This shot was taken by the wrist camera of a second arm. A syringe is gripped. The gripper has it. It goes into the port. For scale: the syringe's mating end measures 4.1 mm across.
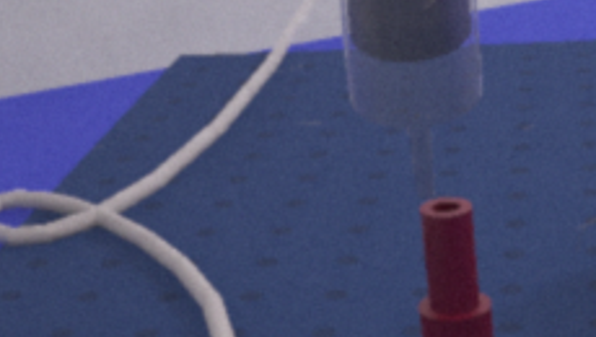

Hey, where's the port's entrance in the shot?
(445,207)
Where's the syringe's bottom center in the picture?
(425,193)
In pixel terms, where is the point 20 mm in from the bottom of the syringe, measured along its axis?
(416,99)
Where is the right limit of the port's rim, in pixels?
(461,205)
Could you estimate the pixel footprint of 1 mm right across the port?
5.5
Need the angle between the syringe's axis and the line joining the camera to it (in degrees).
55
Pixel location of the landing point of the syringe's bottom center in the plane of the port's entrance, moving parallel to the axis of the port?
(426,206)
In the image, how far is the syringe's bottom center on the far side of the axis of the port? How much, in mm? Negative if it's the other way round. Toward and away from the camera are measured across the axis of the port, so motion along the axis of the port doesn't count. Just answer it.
1.1
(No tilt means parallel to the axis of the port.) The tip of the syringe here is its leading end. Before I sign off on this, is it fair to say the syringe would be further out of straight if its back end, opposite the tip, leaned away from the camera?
No
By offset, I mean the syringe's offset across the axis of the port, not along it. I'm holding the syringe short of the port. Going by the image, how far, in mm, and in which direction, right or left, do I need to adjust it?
3.4 mm, right
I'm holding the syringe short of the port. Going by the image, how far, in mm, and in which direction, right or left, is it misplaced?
3.4 mm, left
